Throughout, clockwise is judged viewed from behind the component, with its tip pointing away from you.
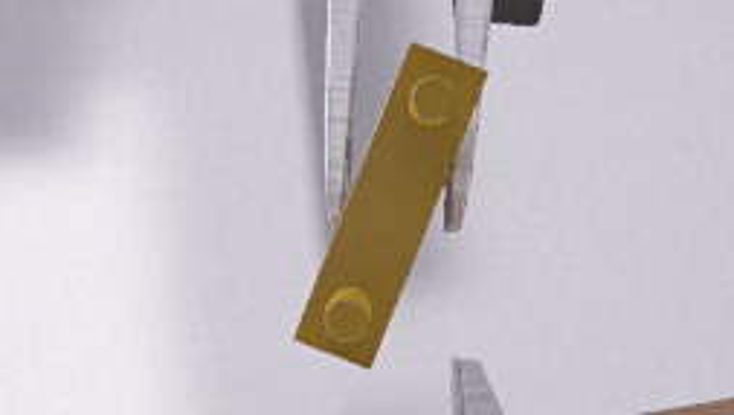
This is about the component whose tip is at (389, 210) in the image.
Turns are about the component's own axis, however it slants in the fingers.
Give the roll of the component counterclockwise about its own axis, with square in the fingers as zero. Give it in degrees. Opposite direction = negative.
+18

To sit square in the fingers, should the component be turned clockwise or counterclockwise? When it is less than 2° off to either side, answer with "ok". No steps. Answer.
clockwise
